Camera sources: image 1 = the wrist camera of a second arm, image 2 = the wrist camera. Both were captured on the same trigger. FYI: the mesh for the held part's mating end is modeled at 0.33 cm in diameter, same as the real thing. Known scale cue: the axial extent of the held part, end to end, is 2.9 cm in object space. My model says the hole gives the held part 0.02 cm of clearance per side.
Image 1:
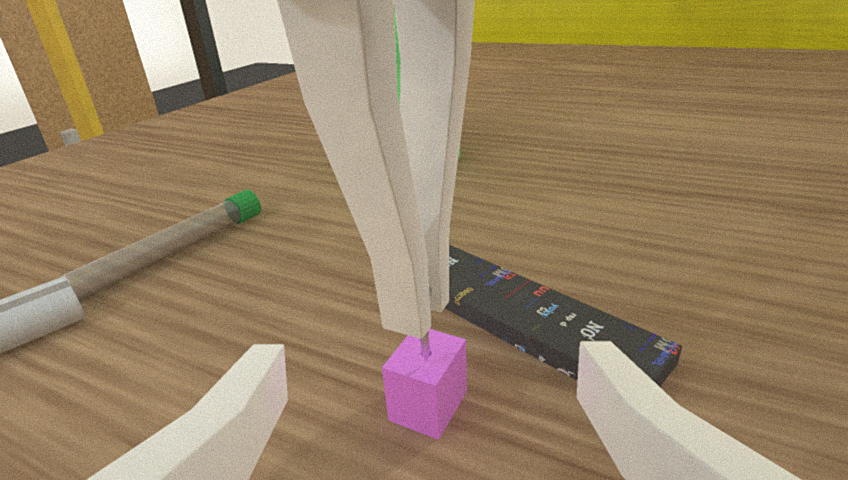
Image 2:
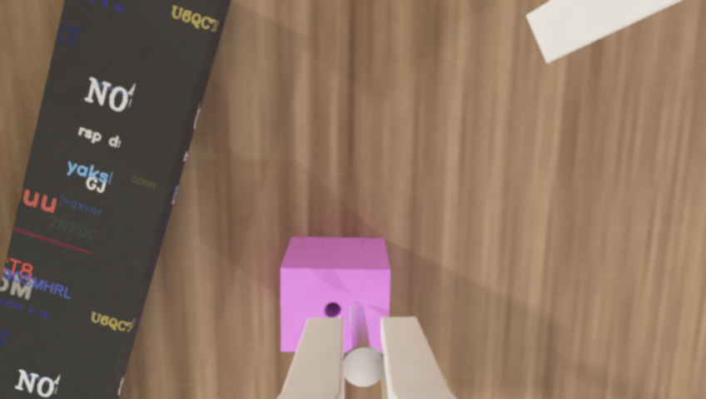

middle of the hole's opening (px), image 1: (426, 352)
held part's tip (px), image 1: (426, 361)
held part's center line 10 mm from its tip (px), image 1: (424, 338)
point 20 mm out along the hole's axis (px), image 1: (422, 305)
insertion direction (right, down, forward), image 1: [0.05, 0.87, 0.49]
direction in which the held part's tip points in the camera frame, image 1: [0.07, 0.85, 0.52]
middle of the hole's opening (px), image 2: (332, 310)
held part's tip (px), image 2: (356, 301)
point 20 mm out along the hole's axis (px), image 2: (329, 352)
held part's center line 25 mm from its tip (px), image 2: (362, 355)
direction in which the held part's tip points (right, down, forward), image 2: [-0.04, -0.22, 0.98]
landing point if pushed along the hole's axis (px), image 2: (356, 299)
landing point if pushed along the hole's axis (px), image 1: (426, 364)

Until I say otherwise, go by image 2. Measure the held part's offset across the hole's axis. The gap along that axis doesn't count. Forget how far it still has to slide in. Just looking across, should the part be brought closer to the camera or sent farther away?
farther away

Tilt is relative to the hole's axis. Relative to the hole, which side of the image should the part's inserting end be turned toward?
Right

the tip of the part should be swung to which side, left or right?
right

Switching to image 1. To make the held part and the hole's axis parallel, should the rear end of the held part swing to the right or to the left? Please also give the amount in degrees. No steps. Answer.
right, 1.1 degrees
